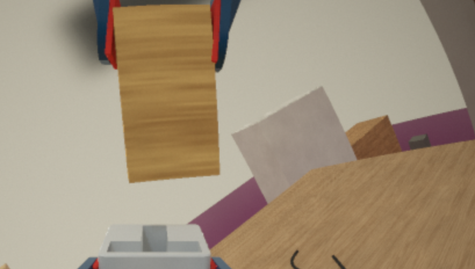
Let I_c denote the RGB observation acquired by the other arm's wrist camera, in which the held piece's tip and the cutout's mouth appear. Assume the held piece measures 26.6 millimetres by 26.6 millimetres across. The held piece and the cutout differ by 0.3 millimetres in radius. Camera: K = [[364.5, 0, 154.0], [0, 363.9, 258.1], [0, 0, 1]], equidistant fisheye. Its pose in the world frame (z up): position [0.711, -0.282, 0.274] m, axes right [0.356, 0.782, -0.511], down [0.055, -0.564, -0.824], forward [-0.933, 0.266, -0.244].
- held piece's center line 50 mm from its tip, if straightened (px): (169, 18)
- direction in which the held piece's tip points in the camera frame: [0.08, 0.91, 0.41]
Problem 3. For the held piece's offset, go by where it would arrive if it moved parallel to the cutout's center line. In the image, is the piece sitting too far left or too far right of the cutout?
Right
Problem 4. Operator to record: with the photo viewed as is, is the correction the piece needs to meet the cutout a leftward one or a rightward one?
Leftward
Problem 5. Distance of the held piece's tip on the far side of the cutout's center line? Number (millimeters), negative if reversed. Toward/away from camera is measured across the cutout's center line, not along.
+7
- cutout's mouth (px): (154, 237)
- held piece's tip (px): (168, 170)
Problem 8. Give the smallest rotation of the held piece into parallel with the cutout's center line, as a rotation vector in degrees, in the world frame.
[-5, 0, 2]
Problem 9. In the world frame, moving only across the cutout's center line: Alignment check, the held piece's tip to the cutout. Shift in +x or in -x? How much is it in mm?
+x, 4 mm
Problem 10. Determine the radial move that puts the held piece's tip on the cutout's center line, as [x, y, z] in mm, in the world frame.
[4.3, -6.6, 1.9]
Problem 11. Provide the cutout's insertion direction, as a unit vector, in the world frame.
[-0.29, -0.43, -0.86]
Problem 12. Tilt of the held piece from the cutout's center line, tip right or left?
right
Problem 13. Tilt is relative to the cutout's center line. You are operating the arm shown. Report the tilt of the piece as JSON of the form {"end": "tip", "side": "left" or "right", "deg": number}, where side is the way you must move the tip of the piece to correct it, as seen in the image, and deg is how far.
{"end": "tip", "side": "left", "deg": 4}
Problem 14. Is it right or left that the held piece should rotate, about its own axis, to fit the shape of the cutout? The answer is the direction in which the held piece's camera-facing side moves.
left
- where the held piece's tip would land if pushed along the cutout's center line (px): (168, 231)
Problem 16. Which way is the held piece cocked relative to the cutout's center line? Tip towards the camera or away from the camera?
away
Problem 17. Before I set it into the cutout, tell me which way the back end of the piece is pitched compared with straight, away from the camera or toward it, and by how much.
Toward the camera by 3°
